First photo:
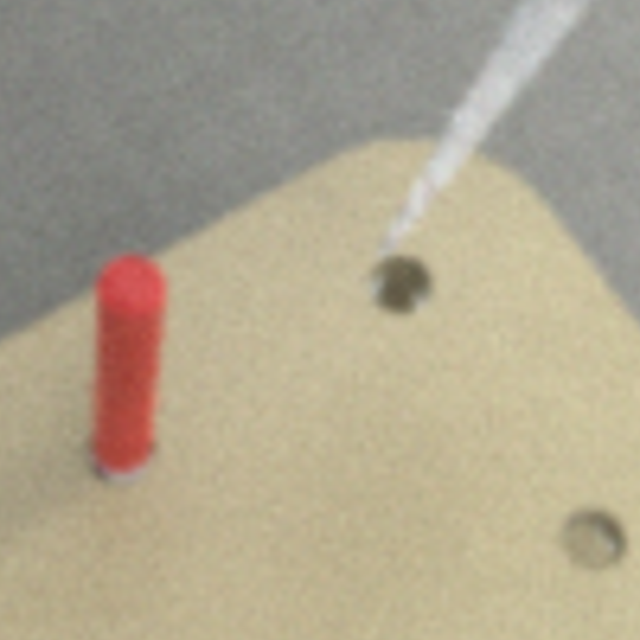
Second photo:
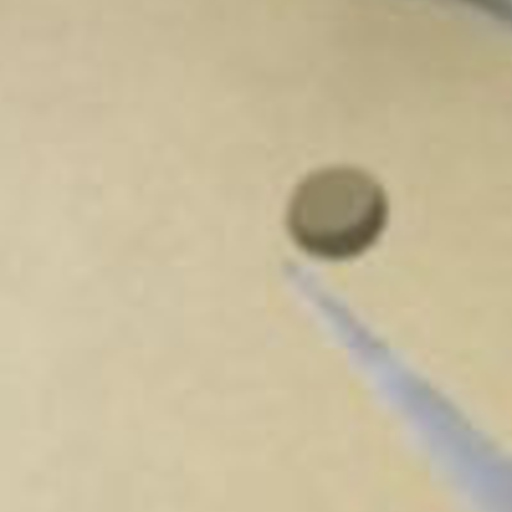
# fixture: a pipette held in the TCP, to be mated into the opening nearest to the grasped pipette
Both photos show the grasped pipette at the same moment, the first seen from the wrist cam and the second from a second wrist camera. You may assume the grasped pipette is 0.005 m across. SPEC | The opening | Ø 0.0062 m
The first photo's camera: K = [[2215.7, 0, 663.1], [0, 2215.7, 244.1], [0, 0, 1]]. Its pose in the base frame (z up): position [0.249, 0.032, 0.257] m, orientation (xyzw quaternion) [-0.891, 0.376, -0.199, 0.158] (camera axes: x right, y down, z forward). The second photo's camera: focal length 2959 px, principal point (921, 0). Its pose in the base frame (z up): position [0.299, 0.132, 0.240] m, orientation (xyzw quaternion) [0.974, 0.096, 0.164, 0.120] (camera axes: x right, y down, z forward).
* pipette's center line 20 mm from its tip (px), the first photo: (474, 118)
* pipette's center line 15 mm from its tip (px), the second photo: (401, 389)
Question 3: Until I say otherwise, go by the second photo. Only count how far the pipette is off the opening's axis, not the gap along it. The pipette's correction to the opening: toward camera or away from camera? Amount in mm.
Away from camera, 2.3 mm.
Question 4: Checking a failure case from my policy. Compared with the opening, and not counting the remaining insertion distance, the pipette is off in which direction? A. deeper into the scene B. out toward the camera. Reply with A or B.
B
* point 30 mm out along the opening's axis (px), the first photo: (448, 134)
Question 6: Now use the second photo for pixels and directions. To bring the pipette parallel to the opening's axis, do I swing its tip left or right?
right
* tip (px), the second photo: (288, 269)
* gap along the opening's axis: 12.5 mm
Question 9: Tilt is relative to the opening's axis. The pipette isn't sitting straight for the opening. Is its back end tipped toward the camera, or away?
Away
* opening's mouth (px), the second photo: (337, 212)
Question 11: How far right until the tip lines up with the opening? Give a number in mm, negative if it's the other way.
+3.7
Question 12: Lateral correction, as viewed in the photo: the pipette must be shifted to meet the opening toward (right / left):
Right
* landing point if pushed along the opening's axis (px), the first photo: (365, 310)
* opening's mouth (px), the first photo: (400, 284)
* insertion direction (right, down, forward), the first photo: [-0.24, 0.43, 0.87]
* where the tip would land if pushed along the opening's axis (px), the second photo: (267, 198)
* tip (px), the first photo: (382, 253)
